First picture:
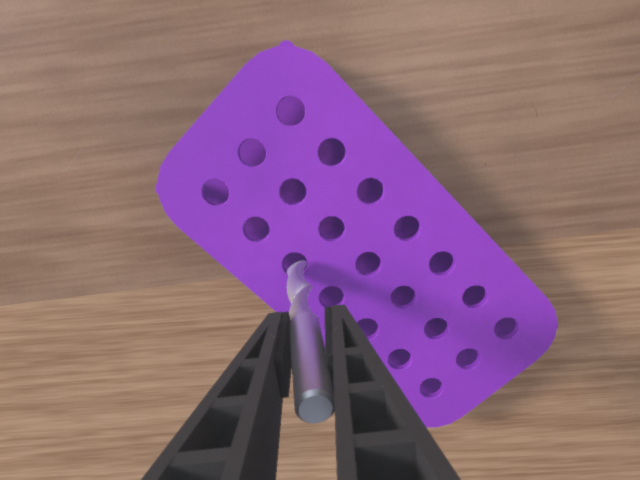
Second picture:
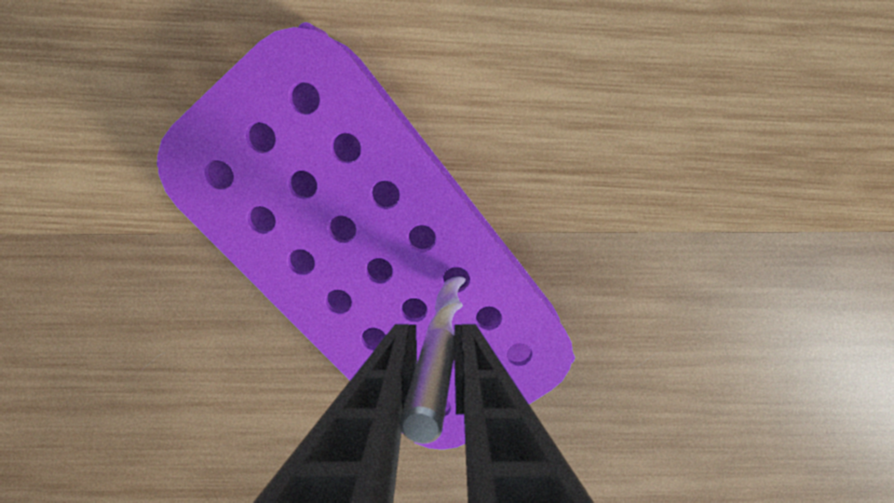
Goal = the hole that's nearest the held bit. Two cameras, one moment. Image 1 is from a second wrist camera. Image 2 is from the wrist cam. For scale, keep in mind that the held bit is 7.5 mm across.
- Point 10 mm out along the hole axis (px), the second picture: [456, 292]

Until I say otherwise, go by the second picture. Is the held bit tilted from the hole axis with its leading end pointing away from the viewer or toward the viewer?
Away

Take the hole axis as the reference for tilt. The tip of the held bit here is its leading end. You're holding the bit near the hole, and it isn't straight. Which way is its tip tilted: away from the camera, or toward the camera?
away
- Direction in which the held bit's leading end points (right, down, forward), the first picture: [-0.10, -0.32, 0.94]
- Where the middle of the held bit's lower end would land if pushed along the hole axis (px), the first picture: [297, 264]

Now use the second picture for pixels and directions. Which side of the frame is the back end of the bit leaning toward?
Left
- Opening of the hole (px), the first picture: [295, 264]
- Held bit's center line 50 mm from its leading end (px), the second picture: [433, 372]
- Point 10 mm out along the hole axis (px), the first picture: [293, 276]
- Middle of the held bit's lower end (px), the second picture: [453, 282]
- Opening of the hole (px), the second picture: [456, 279]
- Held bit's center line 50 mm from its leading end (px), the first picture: [308, 355]
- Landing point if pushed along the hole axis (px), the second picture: [453, 279]
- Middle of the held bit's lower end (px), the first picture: [297, 267]
